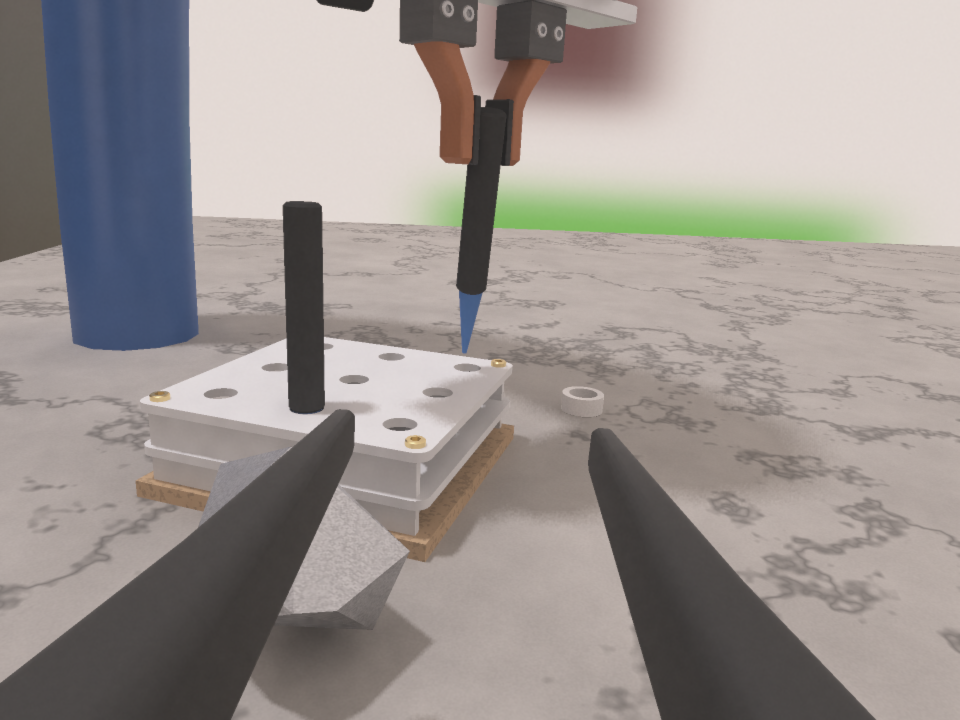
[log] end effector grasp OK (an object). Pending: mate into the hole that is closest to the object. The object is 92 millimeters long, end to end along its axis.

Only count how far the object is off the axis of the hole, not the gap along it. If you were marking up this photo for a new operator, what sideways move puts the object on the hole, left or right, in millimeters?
Right, 1.4 mm
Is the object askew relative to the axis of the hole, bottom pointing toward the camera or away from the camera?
away
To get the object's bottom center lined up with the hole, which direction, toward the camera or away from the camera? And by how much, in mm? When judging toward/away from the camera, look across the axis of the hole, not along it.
toward, 1.8 mm
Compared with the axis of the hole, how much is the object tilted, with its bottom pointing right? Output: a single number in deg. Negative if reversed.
-3
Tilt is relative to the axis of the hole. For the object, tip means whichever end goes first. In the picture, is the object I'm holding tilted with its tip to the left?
Yes
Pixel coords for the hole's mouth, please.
(467, 367)
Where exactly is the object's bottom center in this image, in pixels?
(464, 352)
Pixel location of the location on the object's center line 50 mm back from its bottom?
(477, 231)
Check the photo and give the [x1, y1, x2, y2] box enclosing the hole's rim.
[453, 363, 480, 371]
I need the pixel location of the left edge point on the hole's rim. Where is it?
(453, 366)
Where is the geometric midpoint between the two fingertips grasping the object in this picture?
(480, 164)
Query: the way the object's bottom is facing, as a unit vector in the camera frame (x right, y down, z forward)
[-0.10, 0.86, 0.50]
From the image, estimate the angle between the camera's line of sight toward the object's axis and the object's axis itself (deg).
60°
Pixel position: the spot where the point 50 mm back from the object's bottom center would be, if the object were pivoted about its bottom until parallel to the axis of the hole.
(470, 223)
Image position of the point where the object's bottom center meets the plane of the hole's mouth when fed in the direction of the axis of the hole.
(463, 366)
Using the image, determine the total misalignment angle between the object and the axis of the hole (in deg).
14°
